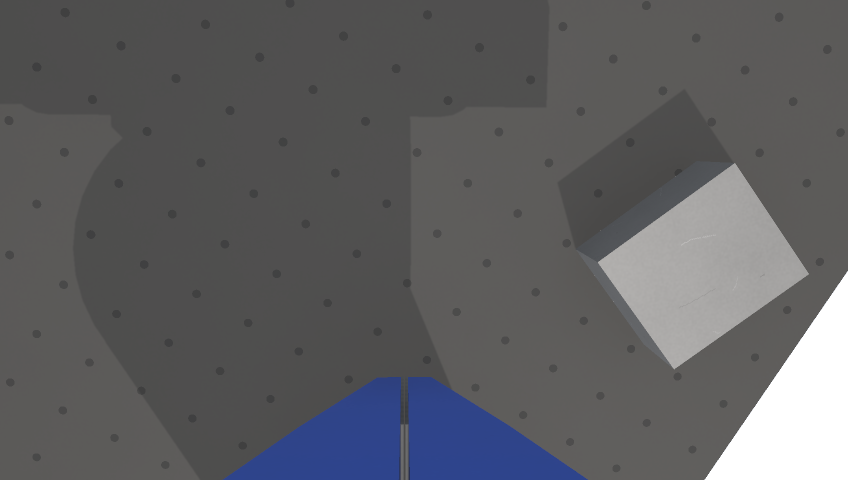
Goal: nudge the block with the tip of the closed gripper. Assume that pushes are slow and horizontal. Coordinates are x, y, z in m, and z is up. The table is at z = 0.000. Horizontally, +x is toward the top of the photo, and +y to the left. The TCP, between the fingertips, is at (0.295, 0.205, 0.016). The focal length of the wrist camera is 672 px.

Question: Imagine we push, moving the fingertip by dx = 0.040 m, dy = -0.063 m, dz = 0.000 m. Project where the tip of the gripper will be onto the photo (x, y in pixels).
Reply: (656, 246)

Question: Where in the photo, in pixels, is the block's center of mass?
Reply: (685, 260)

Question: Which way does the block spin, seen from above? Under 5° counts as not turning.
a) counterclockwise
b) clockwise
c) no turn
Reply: b

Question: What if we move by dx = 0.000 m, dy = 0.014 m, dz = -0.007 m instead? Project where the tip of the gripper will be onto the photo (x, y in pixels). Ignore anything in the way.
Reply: (351, 393)
